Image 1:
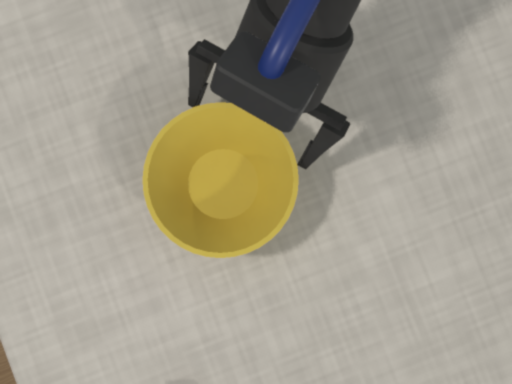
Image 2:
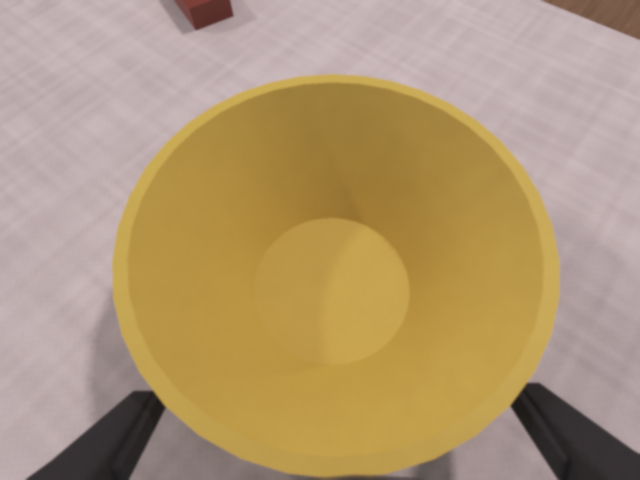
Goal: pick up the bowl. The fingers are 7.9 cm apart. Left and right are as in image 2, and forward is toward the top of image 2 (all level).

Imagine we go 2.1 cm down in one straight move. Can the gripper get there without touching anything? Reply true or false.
true
